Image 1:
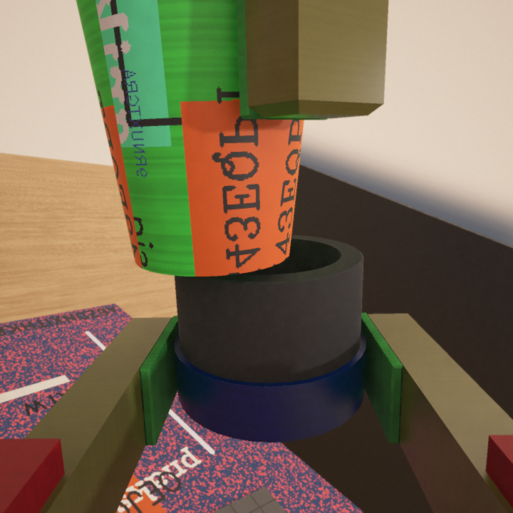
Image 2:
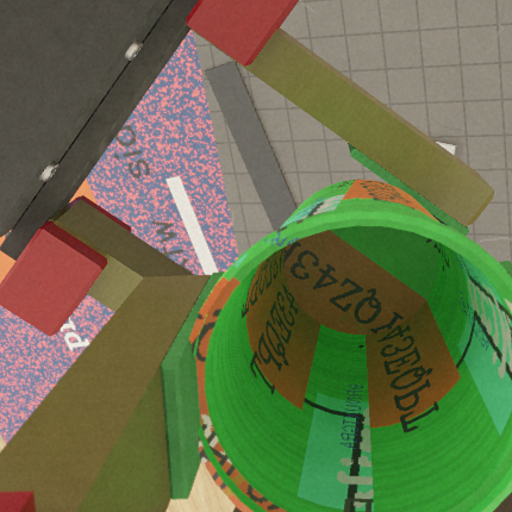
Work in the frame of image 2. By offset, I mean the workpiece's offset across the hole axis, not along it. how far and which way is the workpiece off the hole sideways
3 mm left
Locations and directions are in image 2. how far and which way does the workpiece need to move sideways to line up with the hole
3 mm right
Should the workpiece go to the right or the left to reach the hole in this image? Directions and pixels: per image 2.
The right
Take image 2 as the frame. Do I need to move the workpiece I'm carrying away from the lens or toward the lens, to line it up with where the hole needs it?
I need to move it away from the lens.
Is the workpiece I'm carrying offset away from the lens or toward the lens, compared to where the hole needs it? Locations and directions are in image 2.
It's offset toward the lens.
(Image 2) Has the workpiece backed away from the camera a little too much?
No
